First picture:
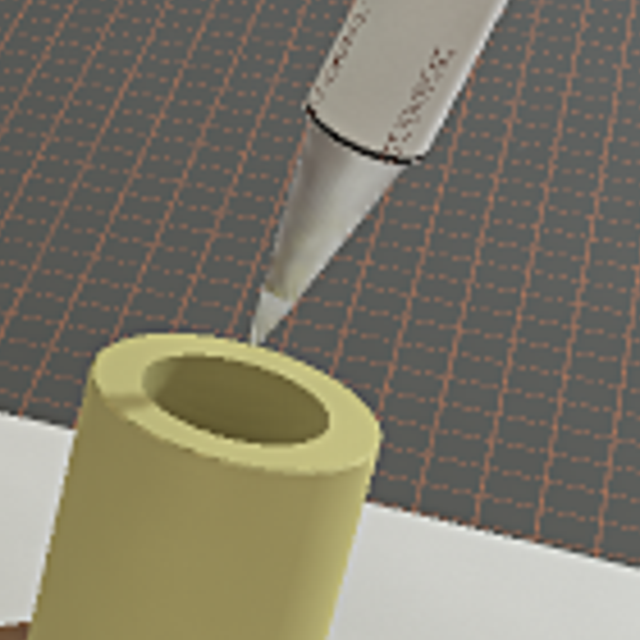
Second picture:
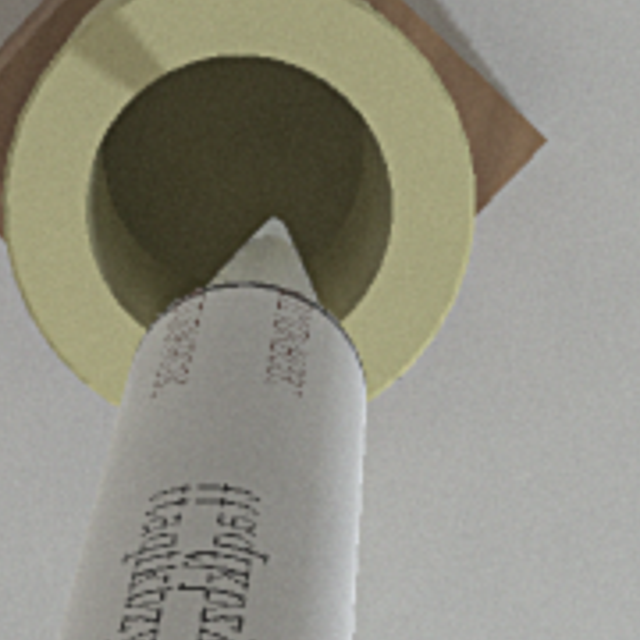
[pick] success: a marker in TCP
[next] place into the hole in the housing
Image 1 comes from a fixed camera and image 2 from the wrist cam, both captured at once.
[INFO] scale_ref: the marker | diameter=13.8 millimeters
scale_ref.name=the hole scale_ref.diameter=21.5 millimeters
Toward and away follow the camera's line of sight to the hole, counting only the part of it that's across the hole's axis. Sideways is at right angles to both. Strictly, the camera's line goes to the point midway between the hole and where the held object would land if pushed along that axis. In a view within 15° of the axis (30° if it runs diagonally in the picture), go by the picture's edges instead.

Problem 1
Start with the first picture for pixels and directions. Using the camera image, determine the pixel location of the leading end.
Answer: (254, 341)
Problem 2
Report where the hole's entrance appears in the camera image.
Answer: (234, 399)
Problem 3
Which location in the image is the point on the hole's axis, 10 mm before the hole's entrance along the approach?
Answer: (254, 322)
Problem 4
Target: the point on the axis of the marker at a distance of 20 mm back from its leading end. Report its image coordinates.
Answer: (326, 202)
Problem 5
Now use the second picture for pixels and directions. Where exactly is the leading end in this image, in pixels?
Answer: (274, 228)
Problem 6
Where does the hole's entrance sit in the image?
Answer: (239, 209)
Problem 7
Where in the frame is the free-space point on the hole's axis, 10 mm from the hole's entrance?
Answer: (241, 227)
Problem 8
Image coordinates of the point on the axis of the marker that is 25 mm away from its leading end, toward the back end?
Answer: (252, 362)
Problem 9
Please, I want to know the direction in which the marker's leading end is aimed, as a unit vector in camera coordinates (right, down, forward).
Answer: [0.07, -0.40, 0.91]
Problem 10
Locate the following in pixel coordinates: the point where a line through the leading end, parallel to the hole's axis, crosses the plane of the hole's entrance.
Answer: (271, 216)
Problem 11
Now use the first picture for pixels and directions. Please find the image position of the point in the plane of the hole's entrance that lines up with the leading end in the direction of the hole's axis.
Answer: (241, 392)
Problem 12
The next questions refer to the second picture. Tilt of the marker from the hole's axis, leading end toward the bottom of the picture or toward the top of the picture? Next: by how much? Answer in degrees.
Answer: Up, 11°
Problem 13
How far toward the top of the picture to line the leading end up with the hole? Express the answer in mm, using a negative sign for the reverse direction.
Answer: 0.5
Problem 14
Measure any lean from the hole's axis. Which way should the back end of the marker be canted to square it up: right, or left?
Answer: It should be canted right.
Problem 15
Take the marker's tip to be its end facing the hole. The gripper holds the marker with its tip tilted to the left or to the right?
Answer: The tip is tilted to the right.
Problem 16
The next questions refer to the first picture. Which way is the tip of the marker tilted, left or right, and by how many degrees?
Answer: Left, 11 degrees
